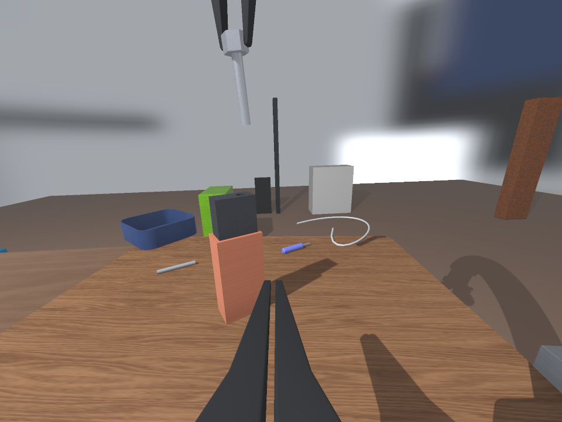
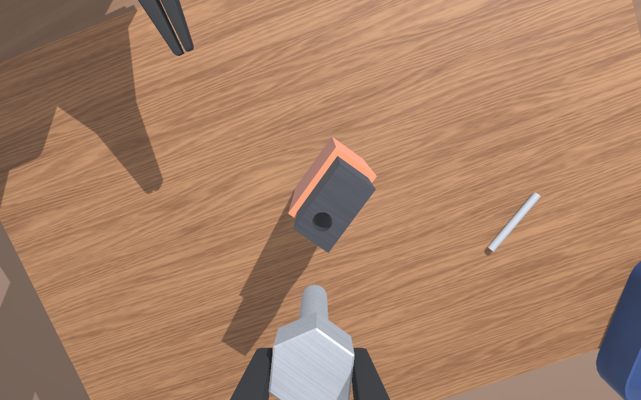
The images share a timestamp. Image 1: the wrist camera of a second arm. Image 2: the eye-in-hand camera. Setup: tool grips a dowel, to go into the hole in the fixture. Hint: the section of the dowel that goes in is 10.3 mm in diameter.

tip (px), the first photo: [245, 125]
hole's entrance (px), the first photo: [240, 194]
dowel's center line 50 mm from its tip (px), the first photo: [238, 68]
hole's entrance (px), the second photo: [322, 221]
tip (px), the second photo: [314, 297]
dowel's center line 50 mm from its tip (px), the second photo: [312, 338]
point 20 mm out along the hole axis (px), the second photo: [322, 231]
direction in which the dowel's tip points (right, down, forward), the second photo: [0.00, -0.06, 1.00]
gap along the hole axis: 71.3 mm
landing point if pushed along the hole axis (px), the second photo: [315, 247]
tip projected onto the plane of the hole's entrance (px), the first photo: [250, 192]
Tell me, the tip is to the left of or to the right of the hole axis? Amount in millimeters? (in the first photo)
right, 10.7 mm
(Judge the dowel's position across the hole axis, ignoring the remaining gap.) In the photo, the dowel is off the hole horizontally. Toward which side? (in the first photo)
The right side
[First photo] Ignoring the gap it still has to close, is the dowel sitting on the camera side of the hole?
No
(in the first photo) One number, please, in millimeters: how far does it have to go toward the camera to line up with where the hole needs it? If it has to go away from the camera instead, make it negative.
+10.4 mm
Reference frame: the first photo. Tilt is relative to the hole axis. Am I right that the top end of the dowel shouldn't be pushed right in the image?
No
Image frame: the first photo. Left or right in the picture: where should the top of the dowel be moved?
Right
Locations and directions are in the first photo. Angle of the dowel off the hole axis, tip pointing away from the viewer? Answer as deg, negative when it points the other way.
7
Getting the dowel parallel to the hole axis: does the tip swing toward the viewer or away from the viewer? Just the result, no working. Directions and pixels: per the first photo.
toward
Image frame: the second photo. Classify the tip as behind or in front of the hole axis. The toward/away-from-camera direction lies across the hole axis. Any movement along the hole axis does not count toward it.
behind
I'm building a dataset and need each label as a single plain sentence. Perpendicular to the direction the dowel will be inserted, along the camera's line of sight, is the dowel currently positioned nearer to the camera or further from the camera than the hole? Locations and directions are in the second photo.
It is positioned further from the camera.
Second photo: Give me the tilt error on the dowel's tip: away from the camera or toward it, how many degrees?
Away from the camera, 8°
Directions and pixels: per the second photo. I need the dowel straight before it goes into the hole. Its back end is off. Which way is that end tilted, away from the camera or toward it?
Toward the camera.
